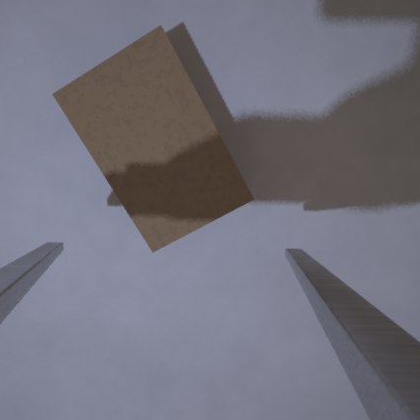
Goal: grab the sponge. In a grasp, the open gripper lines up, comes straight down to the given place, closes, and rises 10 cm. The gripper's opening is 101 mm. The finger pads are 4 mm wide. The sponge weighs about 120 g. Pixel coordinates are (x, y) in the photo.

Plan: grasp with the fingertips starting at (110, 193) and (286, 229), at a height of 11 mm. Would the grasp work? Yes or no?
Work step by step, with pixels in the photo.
Way in: clear.
The fingers overlap it by 15 mm from their tips.
They meet a corner or a slope.
That's too steep for friction to hold.
Answer: No
